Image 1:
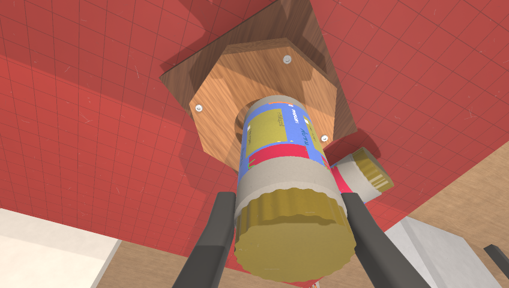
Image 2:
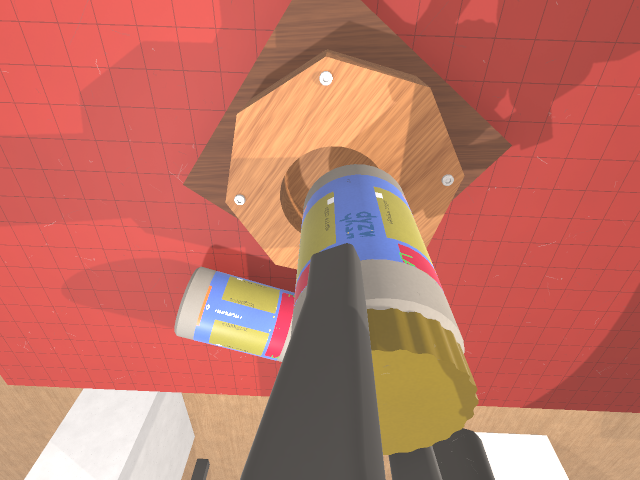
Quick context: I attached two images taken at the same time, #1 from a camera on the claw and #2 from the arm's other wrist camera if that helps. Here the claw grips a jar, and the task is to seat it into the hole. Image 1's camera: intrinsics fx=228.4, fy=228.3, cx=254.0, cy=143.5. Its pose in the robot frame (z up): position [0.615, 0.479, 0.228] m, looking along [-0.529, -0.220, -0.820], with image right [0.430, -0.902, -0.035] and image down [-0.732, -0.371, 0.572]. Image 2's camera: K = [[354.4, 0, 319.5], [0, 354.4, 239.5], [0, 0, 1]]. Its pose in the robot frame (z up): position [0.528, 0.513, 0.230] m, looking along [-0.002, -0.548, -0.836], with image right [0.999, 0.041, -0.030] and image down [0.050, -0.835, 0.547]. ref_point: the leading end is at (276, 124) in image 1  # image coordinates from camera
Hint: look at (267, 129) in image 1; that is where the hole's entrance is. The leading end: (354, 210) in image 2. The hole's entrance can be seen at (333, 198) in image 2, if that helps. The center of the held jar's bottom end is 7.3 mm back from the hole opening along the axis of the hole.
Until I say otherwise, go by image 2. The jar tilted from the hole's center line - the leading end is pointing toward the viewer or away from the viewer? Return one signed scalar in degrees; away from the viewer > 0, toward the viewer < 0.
-1
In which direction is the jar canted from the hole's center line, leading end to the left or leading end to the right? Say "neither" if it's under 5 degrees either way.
neither
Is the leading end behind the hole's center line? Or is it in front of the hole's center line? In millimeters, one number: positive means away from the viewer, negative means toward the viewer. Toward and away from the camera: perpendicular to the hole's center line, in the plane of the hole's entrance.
3.2
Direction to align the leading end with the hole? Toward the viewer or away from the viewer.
Toward
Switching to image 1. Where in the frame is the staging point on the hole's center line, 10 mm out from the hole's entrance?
(267, 135)
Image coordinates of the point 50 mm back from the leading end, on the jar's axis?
(282, 169)
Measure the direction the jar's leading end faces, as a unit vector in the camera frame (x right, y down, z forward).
[0.01, -0.56, 0.83]
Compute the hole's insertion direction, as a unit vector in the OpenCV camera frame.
[0.04, -0.57, 0.82]
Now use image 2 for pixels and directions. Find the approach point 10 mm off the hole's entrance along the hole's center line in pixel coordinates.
(333, 208)
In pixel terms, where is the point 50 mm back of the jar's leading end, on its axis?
(363, 279)
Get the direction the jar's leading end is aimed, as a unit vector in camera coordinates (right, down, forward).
[0.01, -0.56, 0.83]
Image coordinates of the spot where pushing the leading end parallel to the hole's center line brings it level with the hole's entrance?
(353, 203)
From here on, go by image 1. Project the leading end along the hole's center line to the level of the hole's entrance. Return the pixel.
(275, 119)
